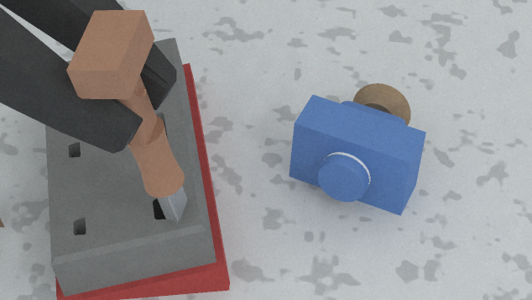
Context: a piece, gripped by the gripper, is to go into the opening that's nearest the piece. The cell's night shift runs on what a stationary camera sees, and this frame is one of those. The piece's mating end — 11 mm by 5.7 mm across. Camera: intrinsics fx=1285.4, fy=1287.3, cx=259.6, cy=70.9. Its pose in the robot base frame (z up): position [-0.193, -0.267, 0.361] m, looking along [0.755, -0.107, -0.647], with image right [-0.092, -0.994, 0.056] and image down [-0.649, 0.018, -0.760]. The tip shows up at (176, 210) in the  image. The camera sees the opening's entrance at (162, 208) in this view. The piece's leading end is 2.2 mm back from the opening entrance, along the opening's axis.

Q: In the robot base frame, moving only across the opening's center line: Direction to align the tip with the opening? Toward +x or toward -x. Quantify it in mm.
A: +x, 4.2 mm
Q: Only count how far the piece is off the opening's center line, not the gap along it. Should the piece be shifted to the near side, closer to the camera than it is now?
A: No
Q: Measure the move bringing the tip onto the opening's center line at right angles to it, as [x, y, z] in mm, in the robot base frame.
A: [4.2, 5.2, -1.1]
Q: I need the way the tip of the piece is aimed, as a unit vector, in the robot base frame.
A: [0.02, -0.28, -0.96]
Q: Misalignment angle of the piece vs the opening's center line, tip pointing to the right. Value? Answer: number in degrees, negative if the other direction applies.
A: 4
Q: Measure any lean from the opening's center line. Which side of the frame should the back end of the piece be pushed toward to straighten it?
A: Right
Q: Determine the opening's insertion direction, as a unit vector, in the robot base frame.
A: [0.01, -0.21, -0.98]
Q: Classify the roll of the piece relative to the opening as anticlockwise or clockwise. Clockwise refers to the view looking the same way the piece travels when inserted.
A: clockwise
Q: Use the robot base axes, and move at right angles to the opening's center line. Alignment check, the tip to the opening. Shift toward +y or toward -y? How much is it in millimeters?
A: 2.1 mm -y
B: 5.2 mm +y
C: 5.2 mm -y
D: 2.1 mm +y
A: B
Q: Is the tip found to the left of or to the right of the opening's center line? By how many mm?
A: right, 4.5 mm
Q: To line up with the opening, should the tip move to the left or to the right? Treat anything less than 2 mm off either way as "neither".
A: left
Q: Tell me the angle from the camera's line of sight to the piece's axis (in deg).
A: 43°
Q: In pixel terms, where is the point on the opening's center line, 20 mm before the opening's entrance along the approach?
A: (150, 169)
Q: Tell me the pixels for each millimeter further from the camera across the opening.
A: 2.1
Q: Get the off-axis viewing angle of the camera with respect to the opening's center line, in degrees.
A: 44°
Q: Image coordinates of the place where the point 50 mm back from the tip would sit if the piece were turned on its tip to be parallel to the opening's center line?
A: (145, 108)
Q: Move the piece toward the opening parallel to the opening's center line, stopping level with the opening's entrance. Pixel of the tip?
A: (177, 214)
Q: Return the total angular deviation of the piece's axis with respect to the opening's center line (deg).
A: 4°
